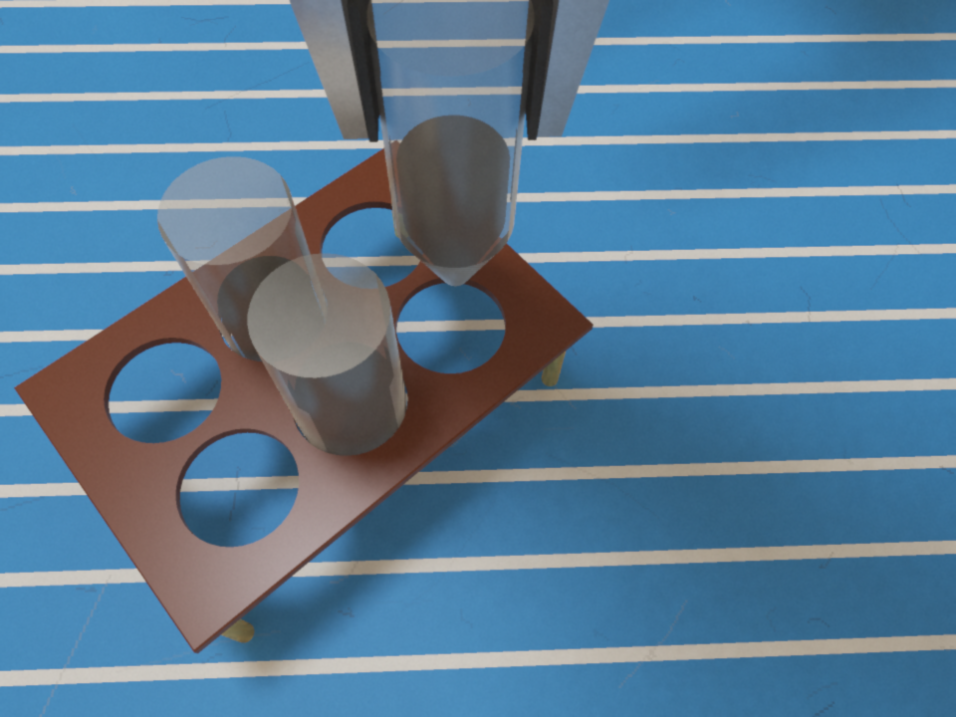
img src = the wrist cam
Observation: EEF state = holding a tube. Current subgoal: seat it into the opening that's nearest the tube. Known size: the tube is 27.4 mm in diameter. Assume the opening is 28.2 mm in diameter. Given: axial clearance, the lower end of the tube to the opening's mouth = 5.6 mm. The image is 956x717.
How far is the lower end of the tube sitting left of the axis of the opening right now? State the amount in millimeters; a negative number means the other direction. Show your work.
Leading end at (455, 274), opening at (450, 323)
Gap along the axis ≈ 5.6 mm
Pushed straight in, it lands at (455, 286)
Its miss has a component of 5.8 px right
Scale that way ≈ 3.85 px/mm
Offset = 5.8 / 3.85 = 1.5 mm
=> -1.5
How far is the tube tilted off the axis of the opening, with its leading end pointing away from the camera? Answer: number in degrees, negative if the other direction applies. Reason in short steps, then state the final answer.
Leading end at (455, 274)
50 mm back along its center line: (453, 139)
If it were straight, that would be at (453, 139)
The difference has a component of 0.0 px away from the camera
At about 3.93 px/mm, that's 0.0 / 3.93 = 0.0 mm
Its tail end leans asin(0.0 / 50) = 0° that way
=> 0
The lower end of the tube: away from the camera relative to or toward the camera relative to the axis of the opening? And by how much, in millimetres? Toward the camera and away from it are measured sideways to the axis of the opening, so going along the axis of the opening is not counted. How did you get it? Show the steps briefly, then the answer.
Leading end at (455, 274), opening at (450, 323)
Gap along the axis ≈ 5.6 mm
Pushed straight in, it lands at (455, 286)
Its miss has a component of 37.5 px away from the camera
Scale that way ≈ 3.35 px/mm
Offset = 37.5 / 3.35 = 11.2 mm
=> 11.2 mm away
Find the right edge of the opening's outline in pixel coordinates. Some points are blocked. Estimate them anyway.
(505, 322)
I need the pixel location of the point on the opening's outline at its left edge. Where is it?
(395, 324)
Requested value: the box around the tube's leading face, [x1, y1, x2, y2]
[442, 263, 468, 286]
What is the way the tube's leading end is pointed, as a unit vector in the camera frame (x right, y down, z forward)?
[-0.02, 0.43, 0.90]
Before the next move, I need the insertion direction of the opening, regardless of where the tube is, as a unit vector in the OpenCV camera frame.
[-0.02, 0.43, 0.90]
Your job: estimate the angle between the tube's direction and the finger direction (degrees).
0
